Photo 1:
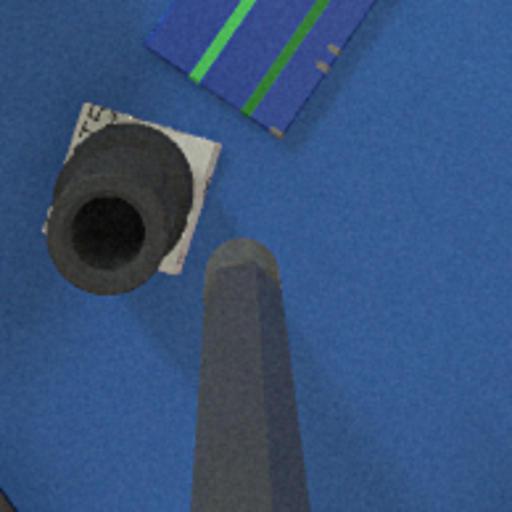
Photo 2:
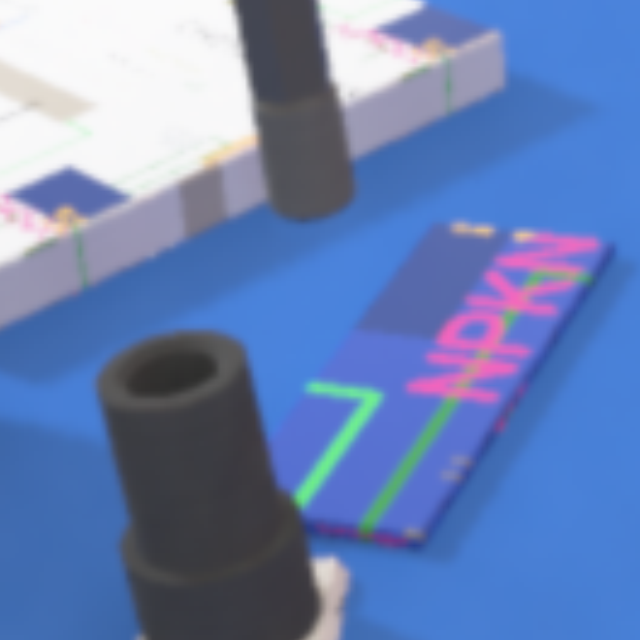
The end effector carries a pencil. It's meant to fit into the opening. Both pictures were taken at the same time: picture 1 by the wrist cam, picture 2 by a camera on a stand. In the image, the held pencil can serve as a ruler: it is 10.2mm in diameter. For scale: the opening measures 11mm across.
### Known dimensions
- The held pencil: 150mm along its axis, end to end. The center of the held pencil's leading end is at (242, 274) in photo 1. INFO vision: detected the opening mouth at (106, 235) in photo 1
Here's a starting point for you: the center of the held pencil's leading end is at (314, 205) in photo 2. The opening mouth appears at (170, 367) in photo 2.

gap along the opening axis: 16.3 mm
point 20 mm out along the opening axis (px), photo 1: (92, 267)
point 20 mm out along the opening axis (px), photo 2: (133, 216)
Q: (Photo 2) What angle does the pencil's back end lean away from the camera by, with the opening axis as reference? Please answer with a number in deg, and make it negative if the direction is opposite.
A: 1.7
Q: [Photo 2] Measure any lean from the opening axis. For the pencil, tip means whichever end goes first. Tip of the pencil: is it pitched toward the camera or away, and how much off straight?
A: Toward, 1.7°
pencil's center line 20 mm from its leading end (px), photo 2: (284, 45)
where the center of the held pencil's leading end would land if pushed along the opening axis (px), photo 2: (341, 327)
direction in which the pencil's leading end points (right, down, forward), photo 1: [-0.03, 0.03, 1.00]
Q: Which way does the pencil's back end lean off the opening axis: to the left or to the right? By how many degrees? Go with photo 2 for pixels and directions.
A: right, 1.4 degrees
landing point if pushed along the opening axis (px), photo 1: (244, 247)
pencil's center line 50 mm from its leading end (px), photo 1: (245, 371)
